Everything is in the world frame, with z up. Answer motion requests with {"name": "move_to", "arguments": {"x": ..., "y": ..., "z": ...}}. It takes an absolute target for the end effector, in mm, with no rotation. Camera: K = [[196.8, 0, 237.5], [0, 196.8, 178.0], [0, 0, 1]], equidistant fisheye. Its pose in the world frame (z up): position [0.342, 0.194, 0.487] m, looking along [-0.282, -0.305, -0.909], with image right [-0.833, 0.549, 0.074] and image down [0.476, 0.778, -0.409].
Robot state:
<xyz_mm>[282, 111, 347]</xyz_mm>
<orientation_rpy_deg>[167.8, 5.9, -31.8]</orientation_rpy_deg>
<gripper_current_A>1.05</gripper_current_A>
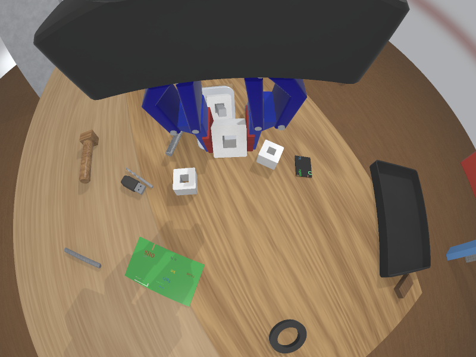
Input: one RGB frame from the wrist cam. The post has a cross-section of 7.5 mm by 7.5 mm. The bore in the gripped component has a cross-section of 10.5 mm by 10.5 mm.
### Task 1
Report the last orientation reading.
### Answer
[167.8, 5.9, -31.8]
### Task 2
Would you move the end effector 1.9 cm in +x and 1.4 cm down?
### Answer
{"name": "move_to", "arguments": {"x": 301, "y": 111, "z": 333}}
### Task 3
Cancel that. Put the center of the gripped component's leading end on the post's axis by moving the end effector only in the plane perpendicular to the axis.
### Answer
{"name": "move_to", "arguments": {"x": 281, "y": 103, "z": 358}}
